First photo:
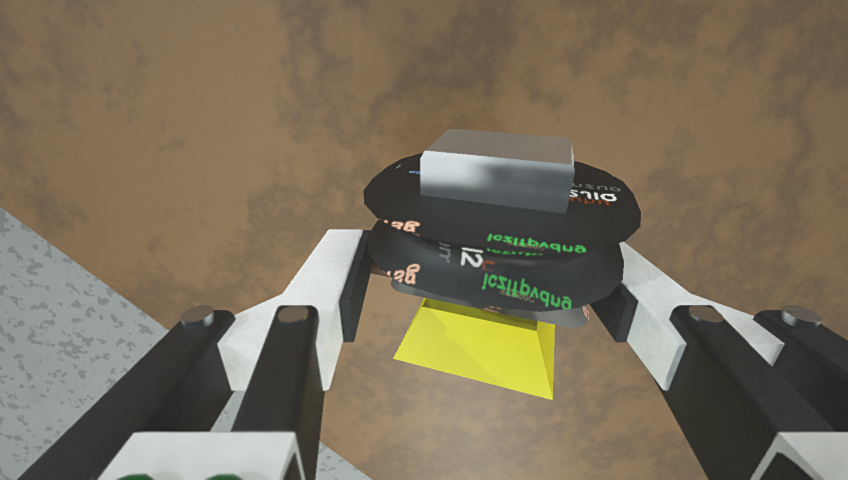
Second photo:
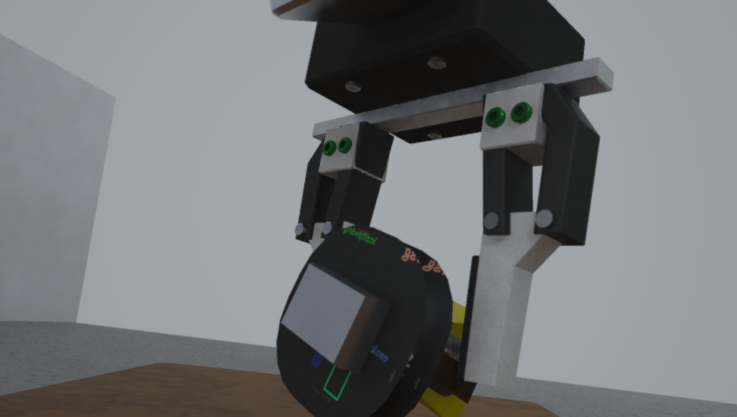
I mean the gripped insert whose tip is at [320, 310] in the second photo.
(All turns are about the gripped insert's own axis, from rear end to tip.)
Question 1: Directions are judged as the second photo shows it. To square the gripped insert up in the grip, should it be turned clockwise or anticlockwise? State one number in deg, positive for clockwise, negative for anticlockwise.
-18
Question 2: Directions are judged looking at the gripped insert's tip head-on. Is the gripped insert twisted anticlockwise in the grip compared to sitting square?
No
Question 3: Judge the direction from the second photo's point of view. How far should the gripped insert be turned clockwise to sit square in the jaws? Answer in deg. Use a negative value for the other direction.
-18
